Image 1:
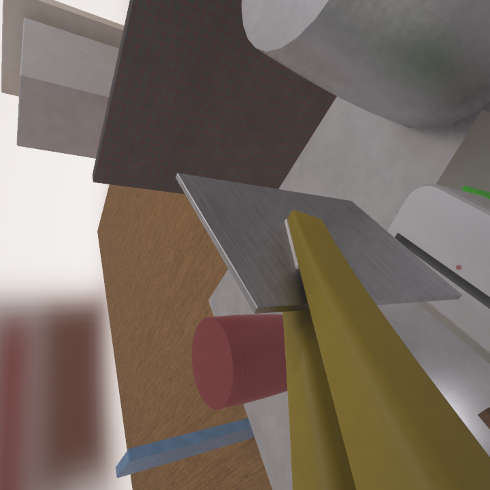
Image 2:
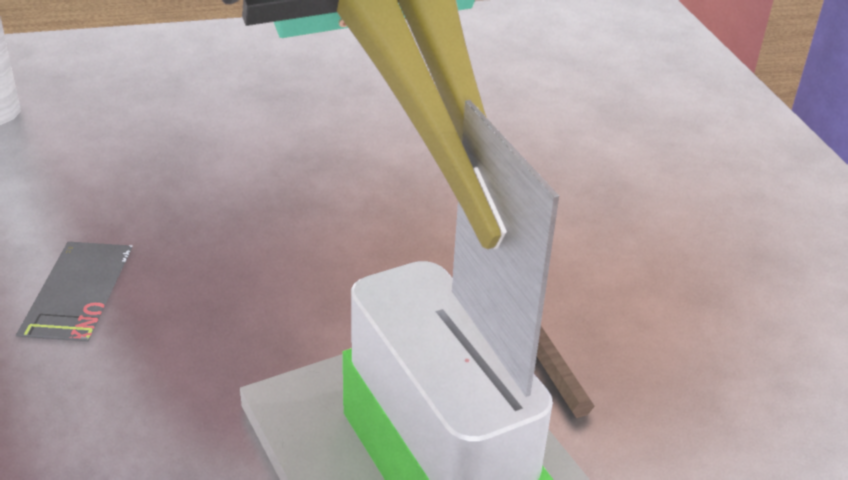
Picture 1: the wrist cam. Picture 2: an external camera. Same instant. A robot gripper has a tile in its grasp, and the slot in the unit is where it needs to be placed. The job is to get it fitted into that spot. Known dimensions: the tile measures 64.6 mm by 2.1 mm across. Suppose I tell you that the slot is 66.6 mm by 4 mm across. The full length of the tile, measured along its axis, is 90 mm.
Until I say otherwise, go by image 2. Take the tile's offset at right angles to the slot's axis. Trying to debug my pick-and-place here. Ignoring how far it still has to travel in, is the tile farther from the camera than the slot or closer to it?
Closer
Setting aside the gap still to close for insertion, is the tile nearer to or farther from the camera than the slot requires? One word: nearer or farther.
nearer
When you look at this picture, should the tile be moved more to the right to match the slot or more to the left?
left
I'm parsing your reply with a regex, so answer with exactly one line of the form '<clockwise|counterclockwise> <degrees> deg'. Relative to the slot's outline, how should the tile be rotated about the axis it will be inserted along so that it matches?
counterclockwise 4 deg
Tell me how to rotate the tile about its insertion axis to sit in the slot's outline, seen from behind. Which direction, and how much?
Counterclockwise, 4 degrees
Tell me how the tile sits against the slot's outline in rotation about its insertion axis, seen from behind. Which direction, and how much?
Clockwise, 4 degrees
